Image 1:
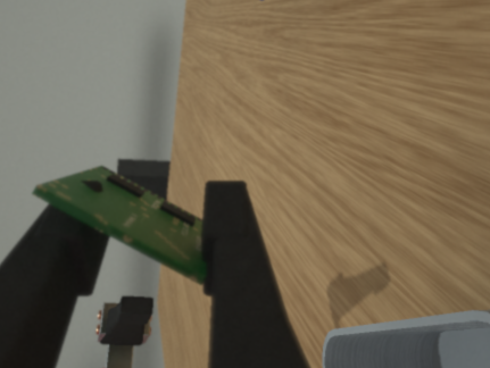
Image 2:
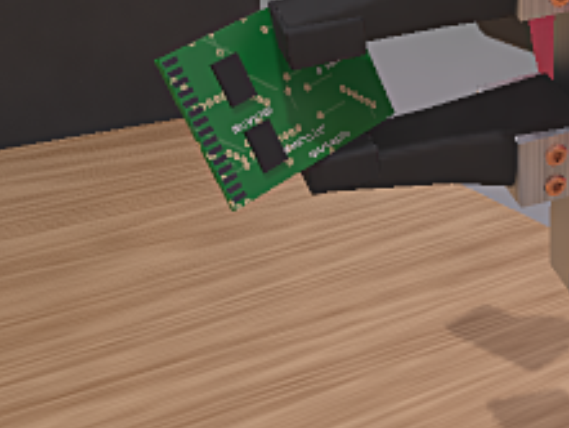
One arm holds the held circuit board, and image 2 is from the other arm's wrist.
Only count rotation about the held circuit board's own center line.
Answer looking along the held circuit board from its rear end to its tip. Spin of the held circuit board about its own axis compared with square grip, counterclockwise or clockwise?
clockwise
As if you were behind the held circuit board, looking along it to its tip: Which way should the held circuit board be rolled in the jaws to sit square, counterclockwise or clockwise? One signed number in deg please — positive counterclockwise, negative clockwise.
29
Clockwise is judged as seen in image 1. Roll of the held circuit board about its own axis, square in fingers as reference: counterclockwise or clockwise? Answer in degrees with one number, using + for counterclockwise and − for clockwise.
-29
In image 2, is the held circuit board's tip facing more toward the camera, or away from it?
toward
